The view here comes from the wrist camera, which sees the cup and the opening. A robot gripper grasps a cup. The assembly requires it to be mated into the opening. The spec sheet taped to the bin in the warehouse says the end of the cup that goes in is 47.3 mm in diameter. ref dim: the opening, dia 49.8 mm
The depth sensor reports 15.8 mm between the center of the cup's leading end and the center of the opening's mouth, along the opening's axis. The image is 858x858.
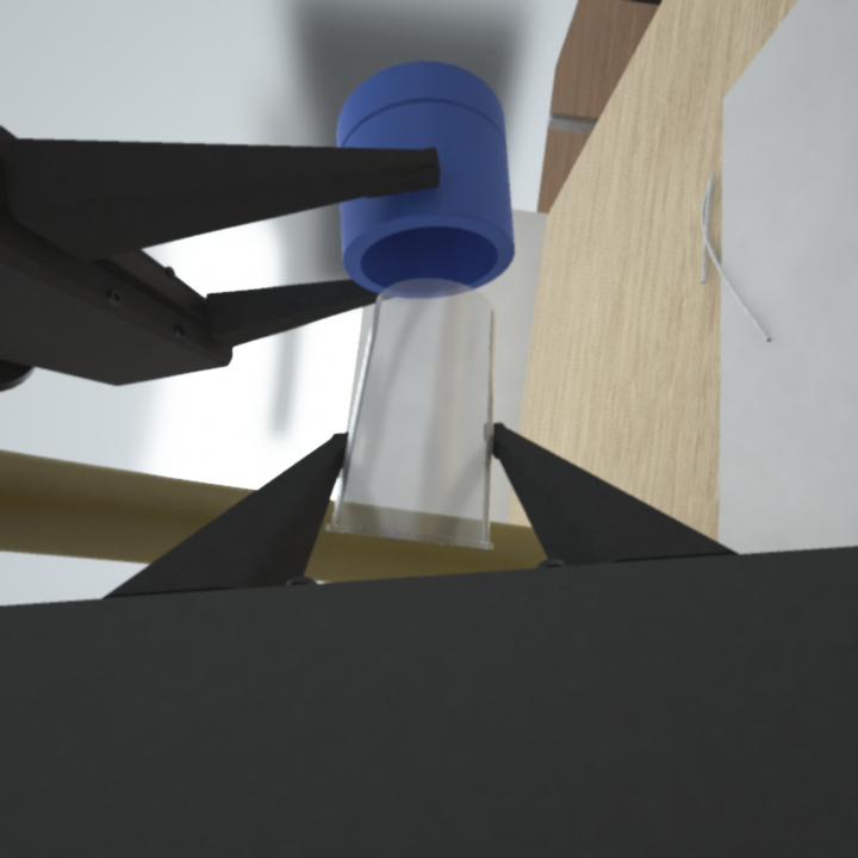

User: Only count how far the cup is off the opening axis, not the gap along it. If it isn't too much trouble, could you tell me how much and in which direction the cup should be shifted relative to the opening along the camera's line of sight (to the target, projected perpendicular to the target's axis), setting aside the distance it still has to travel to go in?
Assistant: 10.2 mm toward the camera
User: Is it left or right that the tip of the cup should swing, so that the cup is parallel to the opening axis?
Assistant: Left
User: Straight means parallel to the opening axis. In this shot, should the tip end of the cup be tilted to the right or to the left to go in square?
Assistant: It should be tilted to the left.
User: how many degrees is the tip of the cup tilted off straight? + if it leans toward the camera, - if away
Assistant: -12°
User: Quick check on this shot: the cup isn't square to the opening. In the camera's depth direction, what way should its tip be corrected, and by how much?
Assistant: Toward the camera, 12°
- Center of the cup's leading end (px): (435, 317)
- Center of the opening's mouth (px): (429, 265)
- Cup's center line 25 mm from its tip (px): (428, 376)
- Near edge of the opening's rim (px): (426, 226)
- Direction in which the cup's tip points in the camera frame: [0.11, -0.96, 0.27]
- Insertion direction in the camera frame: [-0.06, -1.00, 0.07]
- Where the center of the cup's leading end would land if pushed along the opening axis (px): (433, 277)
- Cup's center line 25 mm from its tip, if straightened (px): (440, 380)
